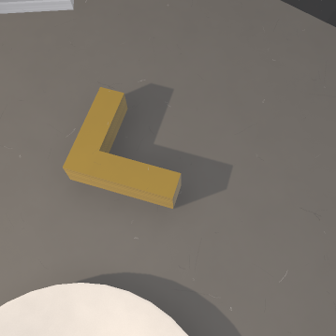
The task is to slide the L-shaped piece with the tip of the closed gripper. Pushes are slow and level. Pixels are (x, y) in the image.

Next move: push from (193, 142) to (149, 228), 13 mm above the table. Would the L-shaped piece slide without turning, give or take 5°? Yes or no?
No
